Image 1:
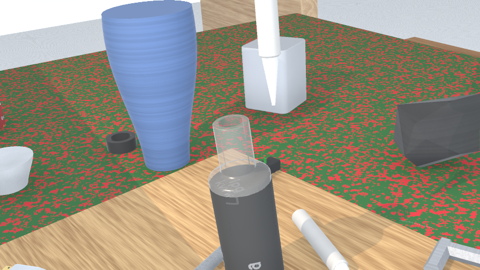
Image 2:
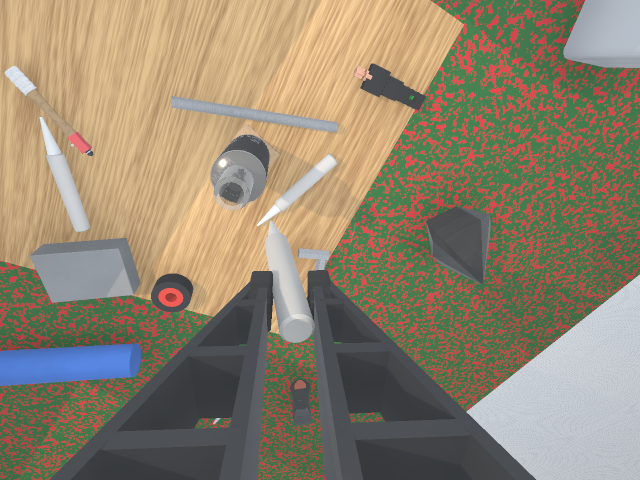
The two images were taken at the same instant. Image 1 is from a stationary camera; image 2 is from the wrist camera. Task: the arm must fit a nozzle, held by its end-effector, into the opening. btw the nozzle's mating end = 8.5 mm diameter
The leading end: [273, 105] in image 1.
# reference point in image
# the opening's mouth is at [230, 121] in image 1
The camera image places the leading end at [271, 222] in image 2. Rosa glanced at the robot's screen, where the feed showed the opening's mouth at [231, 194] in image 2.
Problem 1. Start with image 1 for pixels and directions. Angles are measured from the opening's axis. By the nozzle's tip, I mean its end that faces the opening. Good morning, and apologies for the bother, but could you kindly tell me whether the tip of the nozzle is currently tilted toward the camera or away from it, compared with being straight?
Toward
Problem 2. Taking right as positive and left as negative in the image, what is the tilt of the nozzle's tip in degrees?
-3°
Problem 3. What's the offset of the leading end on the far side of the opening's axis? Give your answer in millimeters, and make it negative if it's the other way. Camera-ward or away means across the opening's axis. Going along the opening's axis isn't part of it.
10.9
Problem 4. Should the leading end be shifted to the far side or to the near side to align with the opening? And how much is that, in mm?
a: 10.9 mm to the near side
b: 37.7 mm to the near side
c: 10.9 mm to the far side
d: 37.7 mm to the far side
a
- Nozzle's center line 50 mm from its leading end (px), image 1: [266, 6]
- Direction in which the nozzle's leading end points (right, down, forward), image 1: [0.10, 0.94, 0.33]
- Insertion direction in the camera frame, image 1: [0.15, 0.89, 0.42]
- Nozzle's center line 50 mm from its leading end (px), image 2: [282, 268]
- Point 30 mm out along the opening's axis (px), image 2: [222, 214]
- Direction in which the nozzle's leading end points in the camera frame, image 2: [-0.19, -0.41, 0.89]
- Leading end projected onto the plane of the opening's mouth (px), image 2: [271, 221]
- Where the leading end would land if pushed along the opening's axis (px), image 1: [273, 106]
